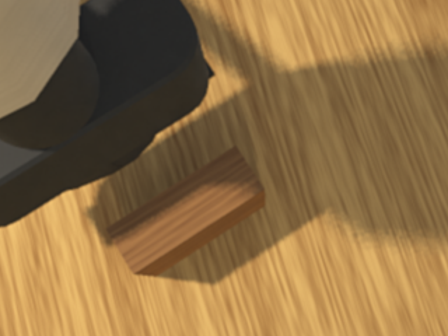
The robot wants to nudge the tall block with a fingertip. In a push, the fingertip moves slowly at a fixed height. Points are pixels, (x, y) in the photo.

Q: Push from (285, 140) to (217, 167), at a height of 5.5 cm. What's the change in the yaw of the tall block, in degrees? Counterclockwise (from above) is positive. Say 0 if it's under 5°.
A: 7

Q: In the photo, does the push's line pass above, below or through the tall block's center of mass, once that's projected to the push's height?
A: Above it

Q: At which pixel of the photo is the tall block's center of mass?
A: (192, 215)
